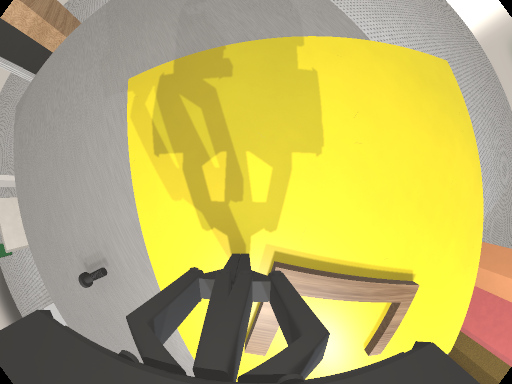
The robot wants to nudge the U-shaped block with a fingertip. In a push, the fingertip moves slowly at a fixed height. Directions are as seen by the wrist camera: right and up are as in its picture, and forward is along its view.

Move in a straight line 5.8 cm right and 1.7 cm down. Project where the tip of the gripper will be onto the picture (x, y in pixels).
(322, 280)

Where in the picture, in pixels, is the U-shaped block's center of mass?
(347, 310)

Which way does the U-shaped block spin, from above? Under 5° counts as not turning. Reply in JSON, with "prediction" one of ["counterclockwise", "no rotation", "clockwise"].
{"prediction": "clockwise"}

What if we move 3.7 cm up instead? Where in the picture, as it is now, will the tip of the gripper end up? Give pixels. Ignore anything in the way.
(240, 206)

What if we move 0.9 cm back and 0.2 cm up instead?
(239, 264)

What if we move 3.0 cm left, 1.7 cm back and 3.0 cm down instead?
(195, 309)
